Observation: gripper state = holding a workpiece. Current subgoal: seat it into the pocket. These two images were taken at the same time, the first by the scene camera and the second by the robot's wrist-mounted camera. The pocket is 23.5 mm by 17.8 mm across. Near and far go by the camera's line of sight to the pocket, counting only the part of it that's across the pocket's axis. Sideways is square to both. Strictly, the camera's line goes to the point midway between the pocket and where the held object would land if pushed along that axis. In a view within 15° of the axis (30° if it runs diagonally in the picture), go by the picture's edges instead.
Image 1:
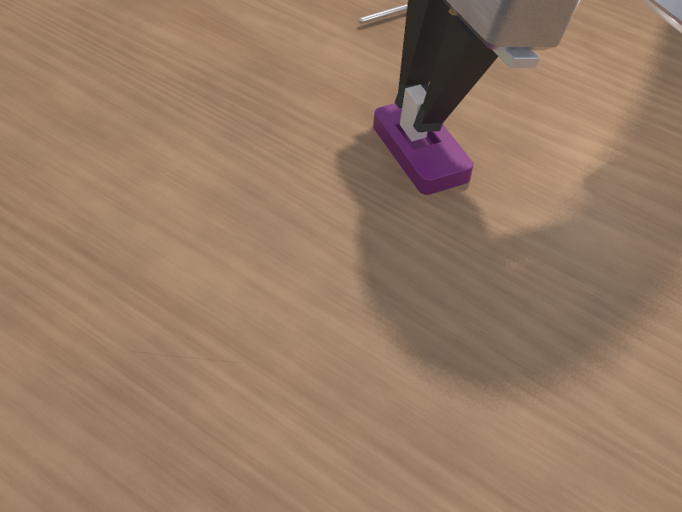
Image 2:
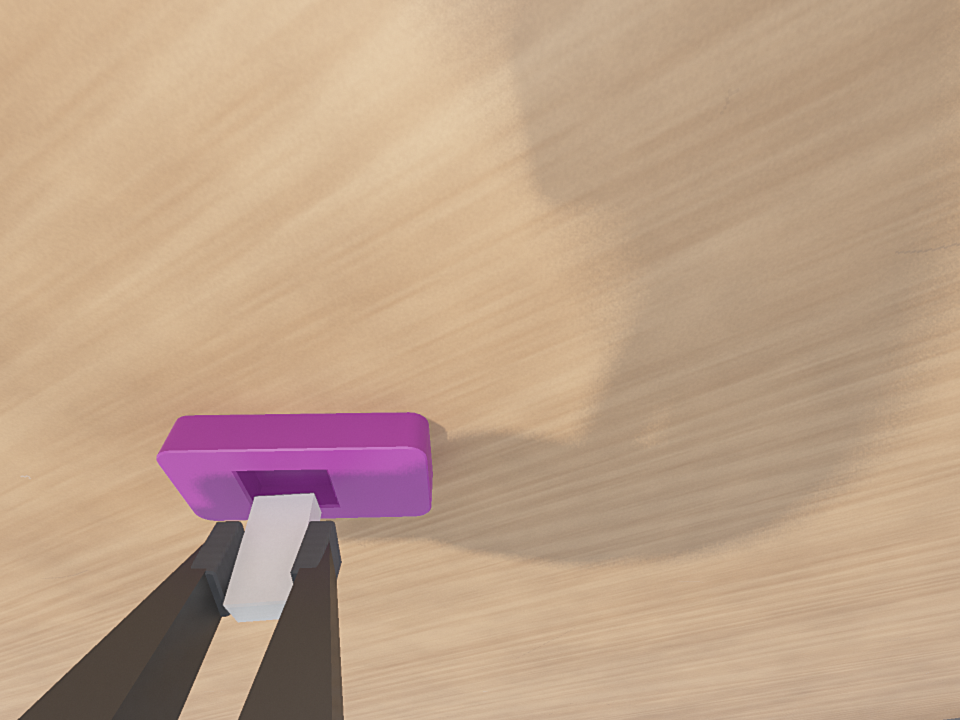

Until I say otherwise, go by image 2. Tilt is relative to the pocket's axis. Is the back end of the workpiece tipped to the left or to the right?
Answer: right
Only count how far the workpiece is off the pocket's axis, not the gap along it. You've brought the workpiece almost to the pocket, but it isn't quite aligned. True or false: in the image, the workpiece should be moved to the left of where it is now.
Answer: True
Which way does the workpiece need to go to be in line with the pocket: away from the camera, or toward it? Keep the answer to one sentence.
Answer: It needs to go toward the camera.
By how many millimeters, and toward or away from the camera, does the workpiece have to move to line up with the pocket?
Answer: 3.2 mm toward the camera.
